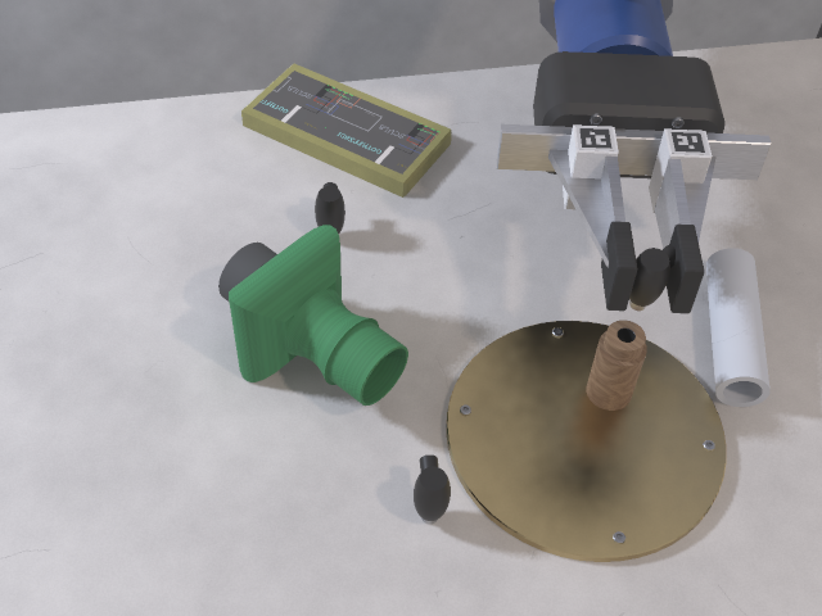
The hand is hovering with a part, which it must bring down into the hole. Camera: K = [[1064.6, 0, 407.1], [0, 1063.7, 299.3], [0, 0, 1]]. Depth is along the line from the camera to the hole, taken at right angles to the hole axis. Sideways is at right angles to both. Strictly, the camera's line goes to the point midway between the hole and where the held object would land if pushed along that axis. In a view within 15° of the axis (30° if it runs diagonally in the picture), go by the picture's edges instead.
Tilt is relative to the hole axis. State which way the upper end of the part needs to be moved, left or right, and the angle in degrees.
Left, 2.3 degrees
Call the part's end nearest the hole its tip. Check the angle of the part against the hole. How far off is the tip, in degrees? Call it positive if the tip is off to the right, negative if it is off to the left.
-2.3°
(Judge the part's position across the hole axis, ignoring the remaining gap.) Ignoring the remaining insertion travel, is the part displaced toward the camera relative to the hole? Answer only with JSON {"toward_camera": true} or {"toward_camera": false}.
{"toward_camera": true}
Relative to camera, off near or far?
Near
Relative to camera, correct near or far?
Far
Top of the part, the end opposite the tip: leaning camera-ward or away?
Camera-ward
